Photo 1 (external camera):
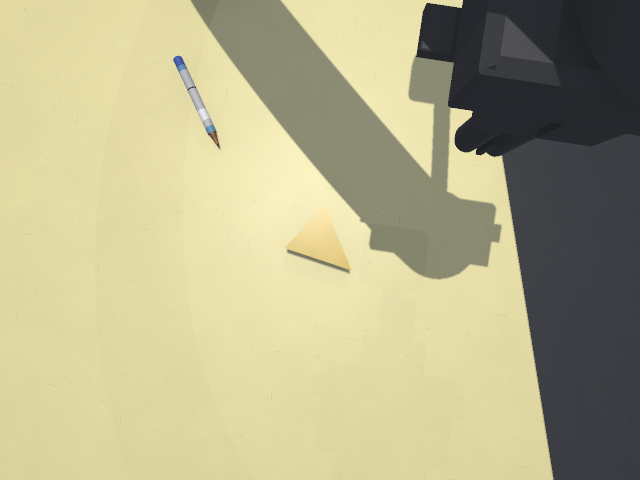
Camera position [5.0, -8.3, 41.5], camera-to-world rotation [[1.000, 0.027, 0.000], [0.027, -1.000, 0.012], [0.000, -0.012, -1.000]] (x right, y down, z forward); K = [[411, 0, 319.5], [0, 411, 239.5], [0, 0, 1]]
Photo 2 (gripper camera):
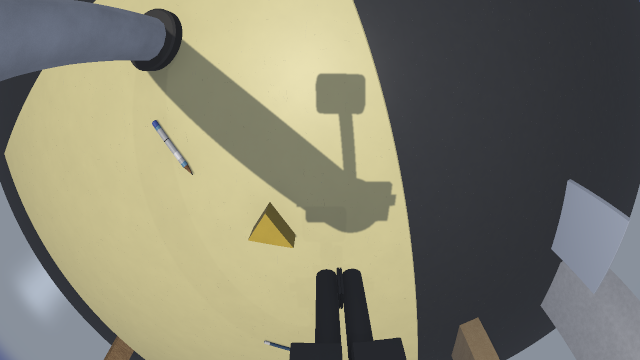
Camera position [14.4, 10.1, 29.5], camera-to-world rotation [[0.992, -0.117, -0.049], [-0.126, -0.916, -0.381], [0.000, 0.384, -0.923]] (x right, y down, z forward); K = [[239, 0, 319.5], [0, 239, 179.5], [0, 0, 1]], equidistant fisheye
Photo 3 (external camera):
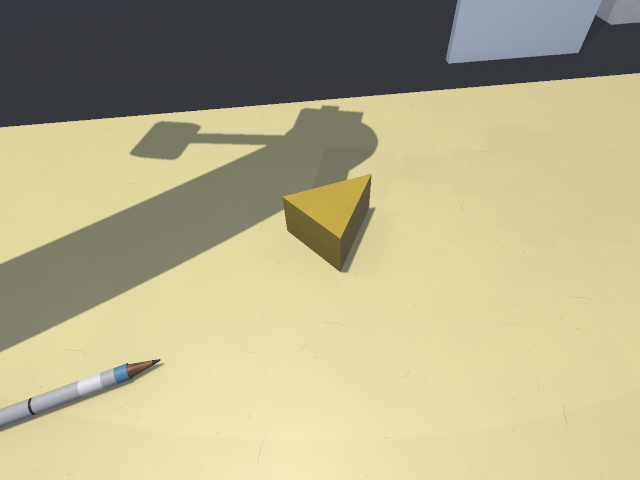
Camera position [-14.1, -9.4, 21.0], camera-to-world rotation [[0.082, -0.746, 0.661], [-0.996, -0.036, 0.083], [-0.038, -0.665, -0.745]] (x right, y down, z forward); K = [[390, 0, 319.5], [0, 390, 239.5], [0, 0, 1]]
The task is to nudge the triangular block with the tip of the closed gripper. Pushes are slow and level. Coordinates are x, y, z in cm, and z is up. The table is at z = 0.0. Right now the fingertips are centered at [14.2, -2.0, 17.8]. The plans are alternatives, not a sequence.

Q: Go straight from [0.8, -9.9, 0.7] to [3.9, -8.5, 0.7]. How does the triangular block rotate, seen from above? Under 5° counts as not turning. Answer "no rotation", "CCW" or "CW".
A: CW

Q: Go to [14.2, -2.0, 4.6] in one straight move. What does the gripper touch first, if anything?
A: Nothing

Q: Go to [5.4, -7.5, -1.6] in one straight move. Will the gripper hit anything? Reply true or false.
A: true

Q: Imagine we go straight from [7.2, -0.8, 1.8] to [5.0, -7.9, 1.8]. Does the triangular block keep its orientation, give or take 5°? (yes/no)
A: no

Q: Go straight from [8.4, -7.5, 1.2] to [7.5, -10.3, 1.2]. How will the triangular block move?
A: It slides, and turns clockwise by about 30° (seen from above).

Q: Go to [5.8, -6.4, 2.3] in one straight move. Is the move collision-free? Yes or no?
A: No

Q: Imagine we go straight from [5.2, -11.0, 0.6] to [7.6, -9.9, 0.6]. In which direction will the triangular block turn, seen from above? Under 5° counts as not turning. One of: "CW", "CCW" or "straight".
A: CCW

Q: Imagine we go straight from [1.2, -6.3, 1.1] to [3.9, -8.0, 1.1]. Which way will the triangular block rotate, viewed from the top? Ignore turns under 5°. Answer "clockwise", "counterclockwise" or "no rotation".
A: counterclockwise

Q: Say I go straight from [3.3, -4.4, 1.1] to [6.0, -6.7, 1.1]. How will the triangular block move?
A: It slides, and turns clockwise by about 50° (seen from above).

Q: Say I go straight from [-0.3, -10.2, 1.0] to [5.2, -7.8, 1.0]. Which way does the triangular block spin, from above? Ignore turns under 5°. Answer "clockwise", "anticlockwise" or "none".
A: clockwise
